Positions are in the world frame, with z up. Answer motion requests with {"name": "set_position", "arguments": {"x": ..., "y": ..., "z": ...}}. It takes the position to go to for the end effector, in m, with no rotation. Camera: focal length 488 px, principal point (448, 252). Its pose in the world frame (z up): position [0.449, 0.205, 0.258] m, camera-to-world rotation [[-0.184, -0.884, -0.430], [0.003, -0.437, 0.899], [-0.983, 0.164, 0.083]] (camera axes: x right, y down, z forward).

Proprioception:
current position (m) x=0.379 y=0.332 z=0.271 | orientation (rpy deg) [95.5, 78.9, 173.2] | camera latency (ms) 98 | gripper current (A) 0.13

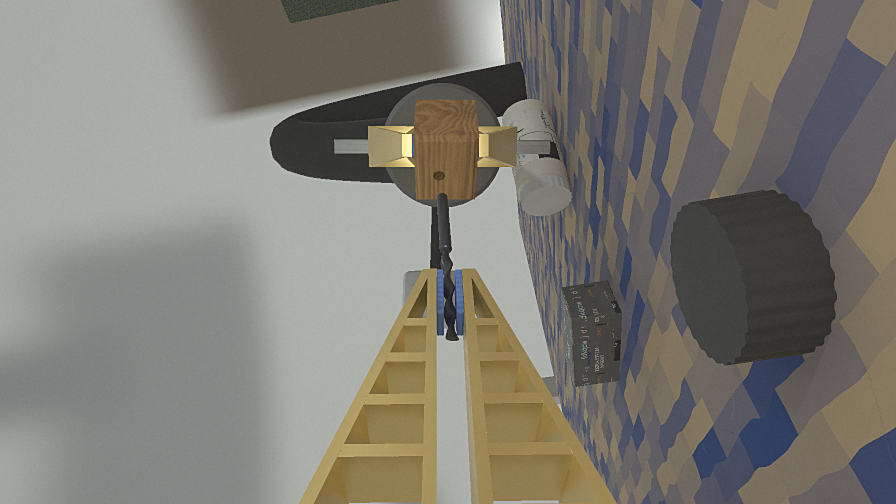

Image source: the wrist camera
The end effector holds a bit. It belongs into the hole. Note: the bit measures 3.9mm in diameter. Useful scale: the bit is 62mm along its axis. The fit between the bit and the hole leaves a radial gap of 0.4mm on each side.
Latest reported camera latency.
98 ms
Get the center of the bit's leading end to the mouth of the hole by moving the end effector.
{"name": "set_position", "arguments": {"x": 0.381, "y": 0.351, "z": 0.272}}
